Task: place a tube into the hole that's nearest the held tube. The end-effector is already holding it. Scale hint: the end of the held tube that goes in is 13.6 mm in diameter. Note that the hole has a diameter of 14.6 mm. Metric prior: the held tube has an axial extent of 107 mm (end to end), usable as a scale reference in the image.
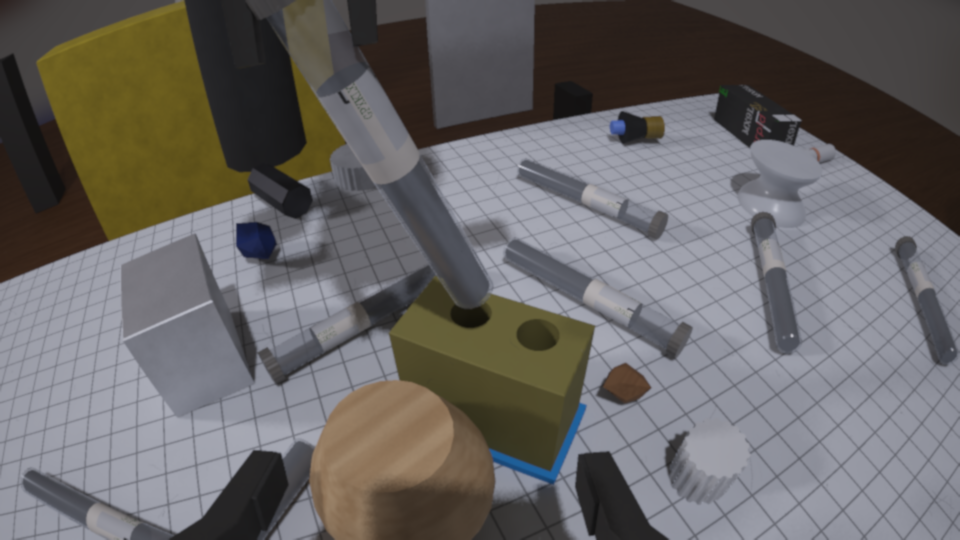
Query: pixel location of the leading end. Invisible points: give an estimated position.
[474, 292]
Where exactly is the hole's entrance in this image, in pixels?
[471, 312]
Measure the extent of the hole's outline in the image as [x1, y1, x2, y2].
[450, 298, 491, 328]
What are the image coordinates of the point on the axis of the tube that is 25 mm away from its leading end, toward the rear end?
[441, 239]
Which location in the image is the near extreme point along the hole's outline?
[471, 328]
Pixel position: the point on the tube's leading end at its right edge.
[492, 287]
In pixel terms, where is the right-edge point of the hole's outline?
[491, 311]
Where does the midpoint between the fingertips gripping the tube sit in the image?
[307, 54]
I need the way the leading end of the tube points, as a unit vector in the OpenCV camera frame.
[0.36, 0.62, 0.69]
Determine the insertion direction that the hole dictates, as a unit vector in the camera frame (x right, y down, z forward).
[0.02, 0.76, 0.65]
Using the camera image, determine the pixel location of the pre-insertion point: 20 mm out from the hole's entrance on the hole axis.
[468, 269]
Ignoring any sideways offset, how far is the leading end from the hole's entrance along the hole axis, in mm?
17.4 mm
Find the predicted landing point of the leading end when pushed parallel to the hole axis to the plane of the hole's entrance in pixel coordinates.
[475, 330]
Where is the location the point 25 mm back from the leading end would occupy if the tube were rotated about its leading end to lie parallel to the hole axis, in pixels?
[471, 228]
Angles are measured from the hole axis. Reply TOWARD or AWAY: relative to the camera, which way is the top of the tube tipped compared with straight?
TOWARD
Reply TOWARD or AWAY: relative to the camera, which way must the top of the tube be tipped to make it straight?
AWAY
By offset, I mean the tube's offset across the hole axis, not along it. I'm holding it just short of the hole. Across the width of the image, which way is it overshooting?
To the right.
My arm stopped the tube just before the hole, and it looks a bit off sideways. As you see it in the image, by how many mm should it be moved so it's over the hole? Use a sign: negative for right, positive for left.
+1.4 mm
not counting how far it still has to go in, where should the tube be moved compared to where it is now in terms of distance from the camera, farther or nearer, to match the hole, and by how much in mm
farther, 8.3 mm
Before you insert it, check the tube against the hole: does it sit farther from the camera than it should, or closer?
Closer
